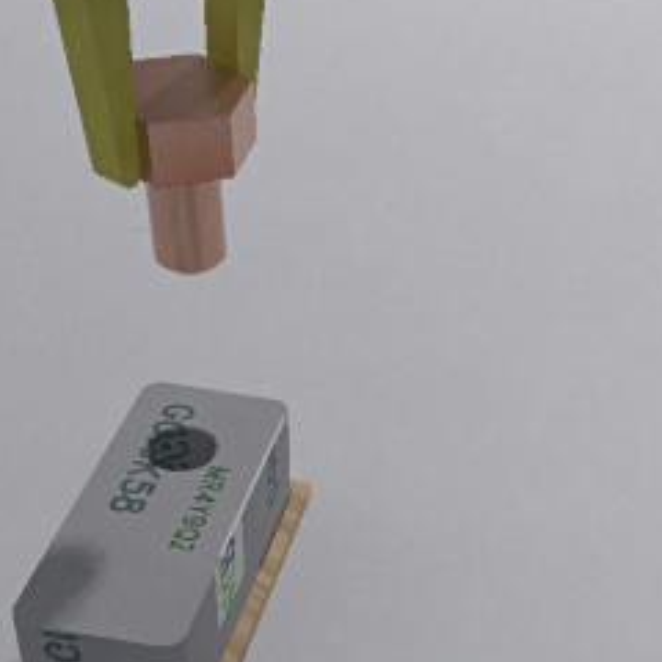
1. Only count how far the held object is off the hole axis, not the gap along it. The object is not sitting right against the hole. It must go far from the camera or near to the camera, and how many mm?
Near to the camera, by 7.5 mm.
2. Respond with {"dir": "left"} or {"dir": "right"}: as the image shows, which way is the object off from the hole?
{"dir": "right"}
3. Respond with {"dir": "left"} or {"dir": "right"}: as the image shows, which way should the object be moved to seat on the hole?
{"dir": "left"}
